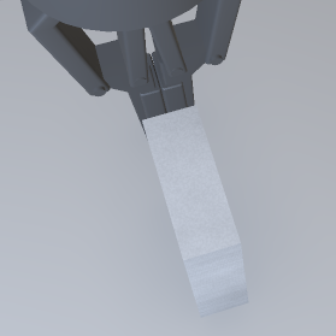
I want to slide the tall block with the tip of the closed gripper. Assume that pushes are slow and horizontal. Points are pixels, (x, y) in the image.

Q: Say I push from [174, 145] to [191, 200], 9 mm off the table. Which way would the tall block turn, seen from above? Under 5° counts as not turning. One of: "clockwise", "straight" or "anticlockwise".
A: straight
